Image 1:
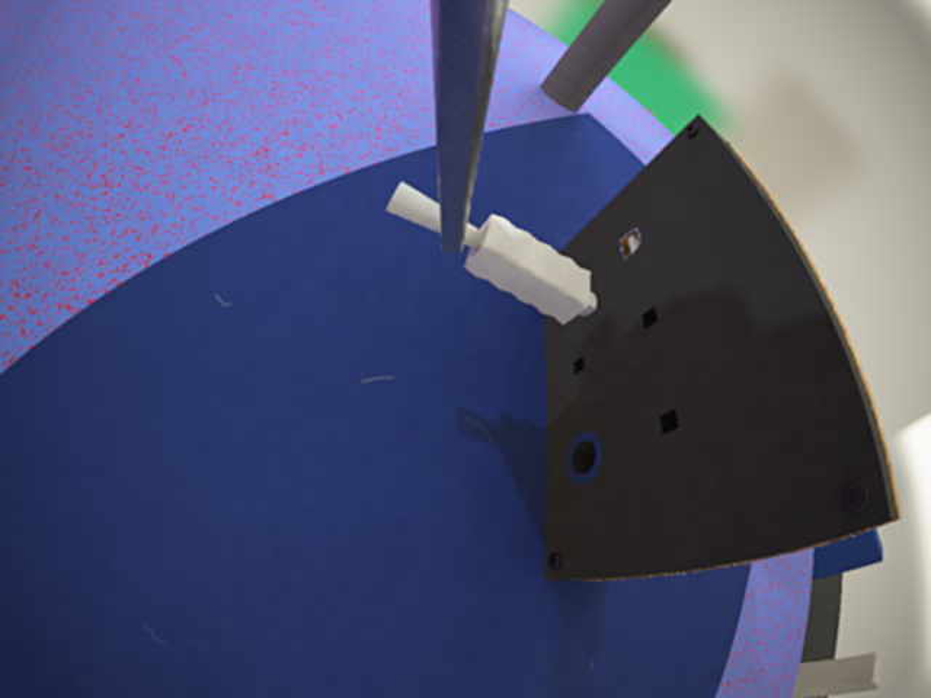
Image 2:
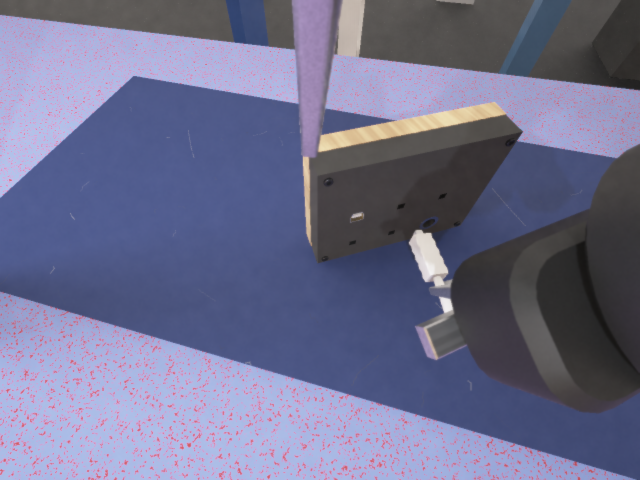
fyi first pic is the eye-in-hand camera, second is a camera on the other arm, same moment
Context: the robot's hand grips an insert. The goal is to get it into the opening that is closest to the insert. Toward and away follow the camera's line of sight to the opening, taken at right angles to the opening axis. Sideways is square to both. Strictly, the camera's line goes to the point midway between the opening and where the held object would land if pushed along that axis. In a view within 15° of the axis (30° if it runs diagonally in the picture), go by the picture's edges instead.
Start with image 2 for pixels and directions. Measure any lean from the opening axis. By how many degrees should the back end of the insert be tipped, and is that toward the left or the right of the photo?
6°, toward the right.
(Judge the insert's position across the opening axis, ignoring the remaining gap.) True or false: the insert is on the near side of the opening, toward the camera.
False
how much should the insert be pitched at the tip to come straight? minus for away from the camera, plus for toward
+4°
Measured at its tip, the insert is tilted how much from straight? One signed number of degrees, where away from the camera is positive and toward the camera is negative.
+4°
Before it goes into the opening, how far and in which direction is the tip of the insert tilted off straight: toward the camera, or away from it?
4° away from the camera
